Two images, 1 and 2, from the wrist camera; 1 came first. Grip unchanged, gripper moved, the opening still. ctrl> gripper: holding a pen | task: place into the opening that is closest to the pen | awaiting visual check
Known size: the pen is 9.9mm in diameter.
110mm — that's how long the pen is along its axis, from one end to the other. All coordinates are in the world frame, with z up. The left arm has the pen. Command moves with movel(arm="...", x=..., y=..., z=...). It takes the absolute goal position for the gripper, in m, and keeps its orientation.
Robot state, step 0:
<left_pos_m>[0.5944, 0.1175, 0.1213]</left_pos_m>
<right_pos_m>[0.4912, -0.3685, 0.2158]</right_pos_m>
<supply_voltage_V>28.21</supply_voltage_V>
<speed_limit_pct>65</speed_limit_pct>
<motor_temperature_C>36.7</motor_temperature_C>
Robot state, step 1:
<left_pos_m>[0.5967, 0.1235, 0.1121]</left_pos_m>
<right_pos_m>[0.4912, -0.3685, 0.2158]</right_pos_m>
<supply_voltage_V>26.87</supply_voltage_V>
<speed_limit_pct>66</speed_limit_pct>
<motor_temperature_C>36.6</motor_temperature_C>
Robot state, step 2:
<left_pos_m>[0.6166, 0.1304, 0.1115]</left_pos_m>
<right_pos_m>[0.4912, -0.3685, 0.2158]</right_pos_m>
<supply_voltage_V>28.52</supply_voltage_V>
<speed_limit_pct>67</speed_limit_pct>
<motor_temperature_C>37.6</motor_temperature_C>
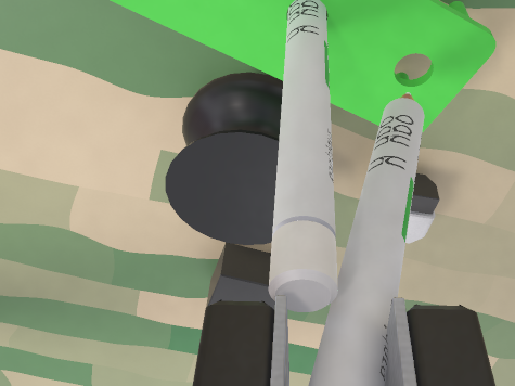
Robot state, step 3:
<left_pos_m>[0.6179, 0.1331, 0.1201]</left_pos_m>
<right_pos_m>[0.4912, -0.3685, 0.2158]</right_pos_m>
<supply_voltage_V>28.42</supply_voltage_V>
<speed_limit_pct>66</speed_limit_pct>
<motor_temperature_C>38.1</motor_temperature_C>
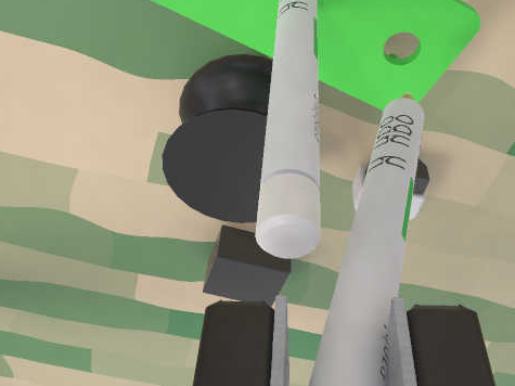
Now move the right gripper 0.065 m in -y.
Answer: movel(arm="right", x=0.4912, y=-0.4335, z=0.2158)
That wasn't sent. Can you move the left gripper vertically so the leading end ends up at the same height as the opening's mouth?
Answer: movel(arm="left", x=0.6179, y=0.1331, z=0.1016)
